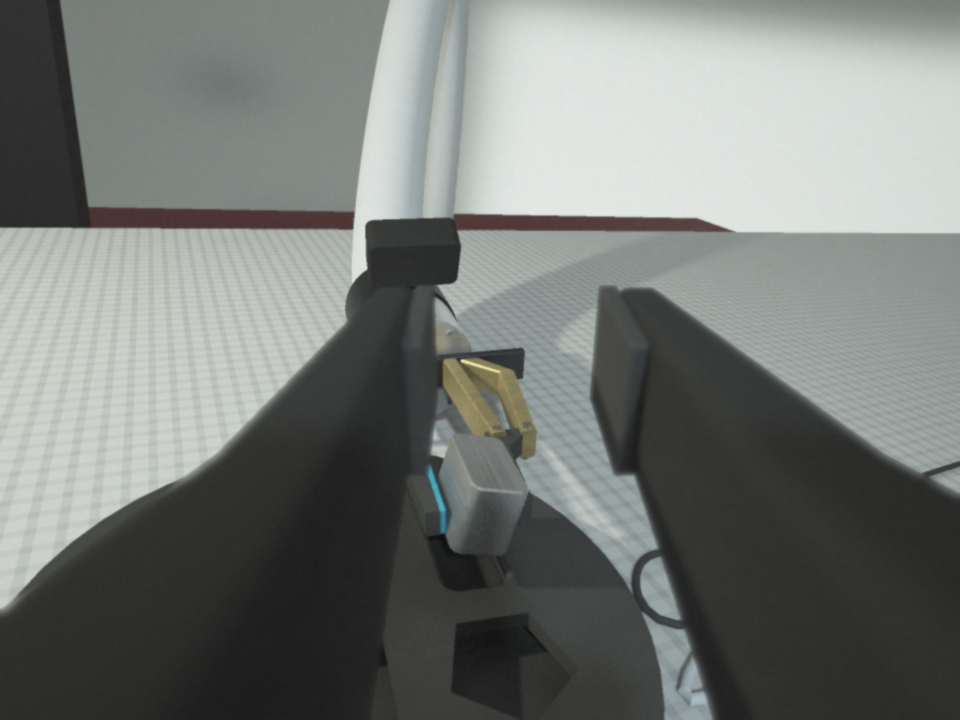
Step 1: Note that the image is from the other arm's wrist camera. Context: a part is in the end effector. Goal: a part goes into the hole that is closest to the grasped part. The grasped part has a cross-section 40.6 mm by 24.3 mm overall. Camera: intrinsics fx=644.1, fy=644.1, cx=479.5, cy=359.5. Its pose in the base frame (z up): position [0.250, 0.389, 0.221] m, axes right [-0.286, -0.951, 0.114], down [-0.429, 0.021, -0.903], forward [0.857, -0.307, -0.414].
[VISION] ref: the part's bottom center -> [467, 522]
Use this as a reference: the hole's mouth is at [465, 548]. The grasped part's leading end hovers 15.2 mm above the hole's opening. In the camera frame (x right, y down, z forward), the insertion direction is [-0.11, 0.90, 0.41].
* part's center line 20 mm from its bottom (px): [481, 483]
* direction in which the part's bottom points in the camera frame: [-0.28, 0.89, 0.35]
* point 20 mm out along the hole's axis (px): [470, 510]
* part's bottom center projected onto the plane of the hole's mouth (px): [463, 551]
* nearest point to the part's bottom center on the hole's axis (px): [469, 520]
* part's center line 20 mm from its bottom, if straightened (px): [472, 483]
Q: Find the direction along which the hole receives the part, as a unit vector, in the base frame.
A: [0.00, 0.00, -1.00]
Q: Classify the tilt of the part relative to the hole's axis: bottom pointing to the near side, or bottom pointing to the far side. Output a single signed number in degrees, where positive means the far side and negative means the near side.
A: -4.0
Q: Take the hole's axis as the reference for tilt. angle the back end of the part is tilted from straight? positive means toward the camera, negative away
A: -4.0°
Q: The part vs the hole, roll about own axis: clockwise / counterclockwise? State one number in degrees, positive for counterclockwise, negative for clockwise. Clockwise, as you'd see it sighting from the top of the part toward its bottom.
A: -1.4
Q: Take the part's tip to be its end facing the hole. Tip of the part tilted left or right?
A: Left
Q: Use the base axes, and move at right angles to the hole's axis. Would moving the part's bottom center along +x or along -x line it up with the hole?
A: +x
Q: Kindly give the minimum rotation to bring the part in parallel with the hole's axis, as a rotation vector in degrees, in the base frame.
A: [-10, 0, 0]
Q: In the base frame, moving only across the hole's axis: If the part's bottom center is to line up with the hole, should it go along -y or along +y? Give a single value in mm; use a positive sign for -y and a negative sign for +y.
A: 1
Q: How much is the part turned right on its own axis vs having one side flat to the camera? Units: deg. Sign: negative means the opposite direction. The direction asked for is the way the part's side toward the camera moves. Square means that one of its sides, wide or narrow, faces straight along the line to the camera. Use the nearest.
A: 26.1
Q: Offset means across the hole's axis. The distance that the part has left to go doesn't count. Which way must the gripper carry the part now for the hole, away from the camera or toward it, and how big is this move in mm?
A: Away from the camera, 2 mm.
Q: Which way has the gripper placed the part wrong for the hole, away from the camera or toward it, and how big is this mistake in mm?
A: Toward the camera, 2 mm.
